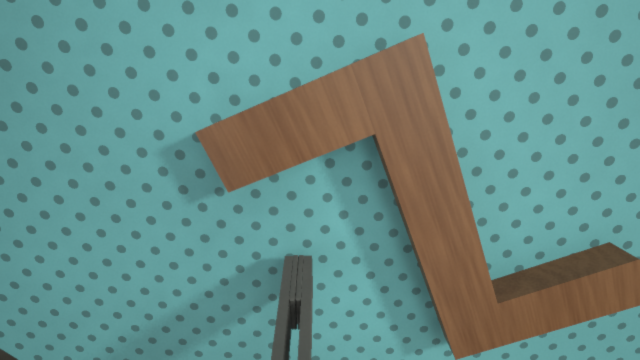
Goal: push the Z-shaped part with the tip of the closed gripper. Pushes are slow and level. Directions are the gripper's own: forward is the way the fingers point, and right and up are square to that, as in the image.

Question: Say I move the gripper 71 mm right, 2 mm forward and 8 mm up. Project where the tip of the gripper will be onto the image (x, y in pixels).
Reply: [491, 248]

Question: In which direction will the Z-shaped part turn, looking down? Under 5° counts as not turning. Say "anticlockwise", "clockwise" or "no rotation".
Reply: anticlockwise
